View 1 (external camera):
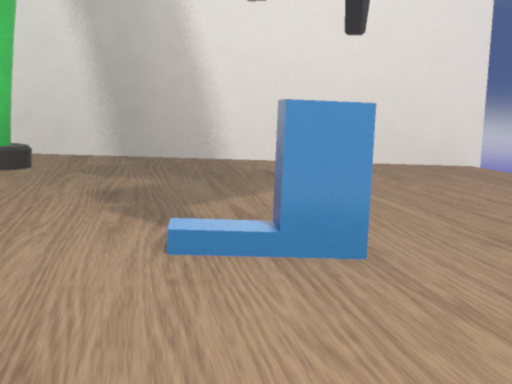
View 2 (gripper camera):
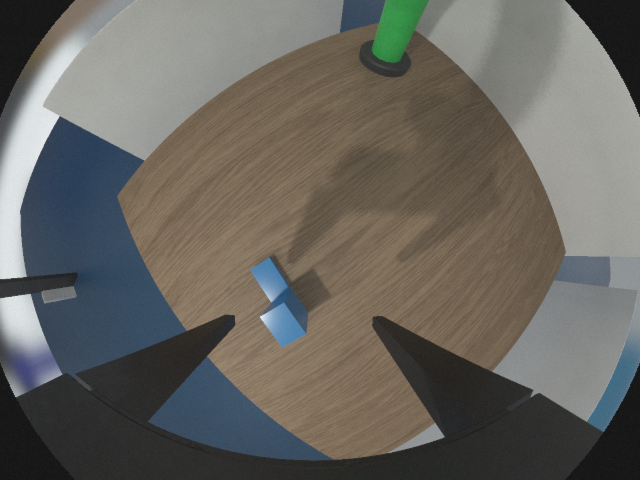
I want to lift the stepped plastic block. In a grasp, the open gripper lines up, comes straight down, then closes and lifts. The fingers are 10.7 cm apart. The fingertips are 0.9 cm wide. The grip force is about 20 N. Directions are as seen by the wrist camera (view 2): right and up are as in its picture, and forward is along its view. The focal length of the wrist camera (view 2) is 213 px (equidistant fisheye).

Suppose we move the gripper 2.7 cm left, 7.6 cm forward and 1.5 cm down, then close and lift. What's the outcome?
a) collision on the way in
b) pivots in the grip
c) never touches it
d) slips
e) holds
e

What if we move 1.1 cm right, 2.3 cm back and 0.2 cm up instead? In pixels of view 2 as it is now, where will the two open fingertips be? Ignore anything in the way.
(237, 330) and (396, 329)

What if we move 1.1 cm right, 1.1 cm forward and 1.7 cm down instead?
(253, 334) and (380, 333)
